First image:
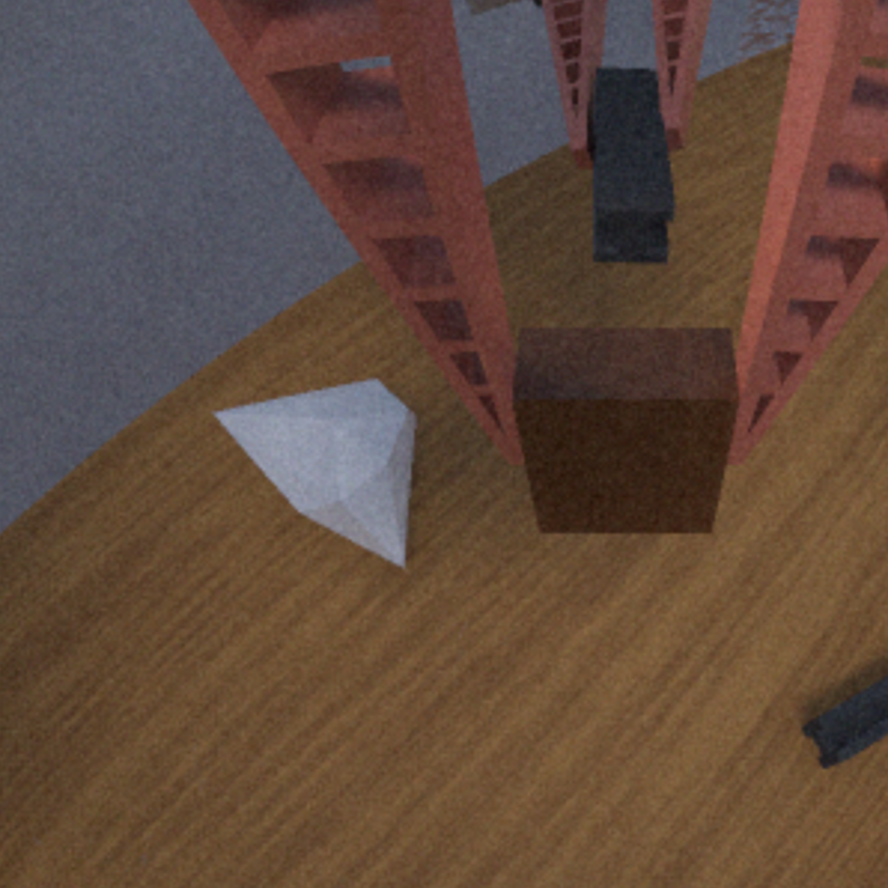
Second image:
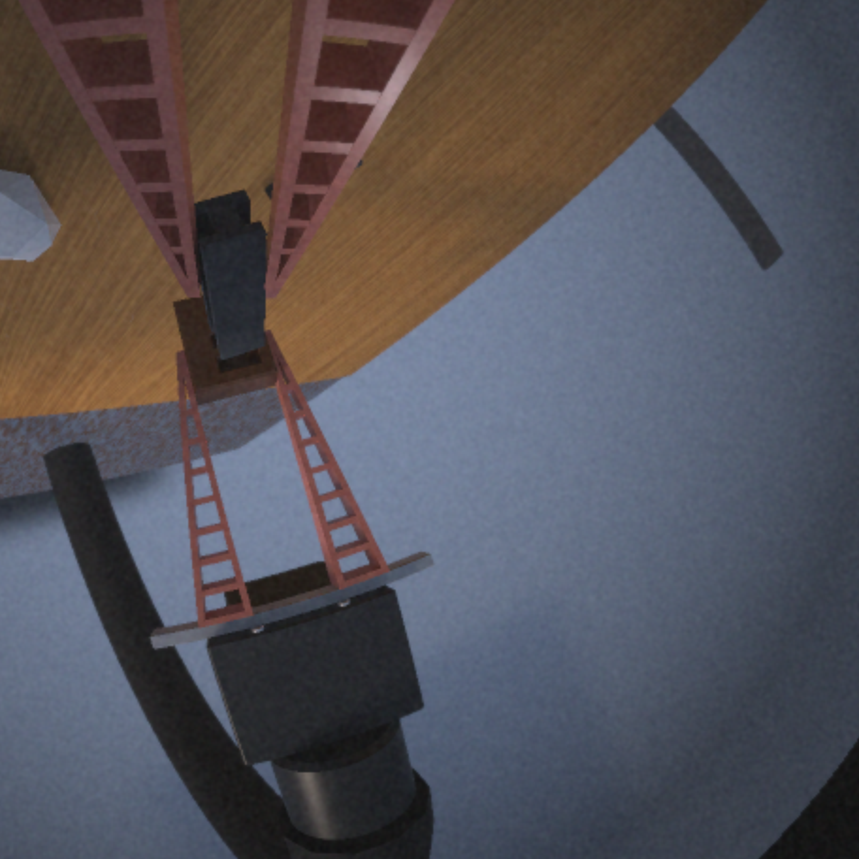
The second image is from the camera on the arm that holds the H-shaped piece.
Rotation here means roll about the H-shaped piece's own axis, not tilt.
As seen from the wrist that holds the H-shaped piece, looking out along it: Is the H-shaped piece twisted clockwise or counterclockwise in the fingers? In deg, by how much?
Counterclockwise, 19.4°
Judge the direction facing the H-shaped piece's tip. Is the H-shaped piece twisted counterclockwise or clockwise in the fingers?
Clockwise
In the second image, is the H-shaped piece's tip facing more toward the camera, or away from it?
Away
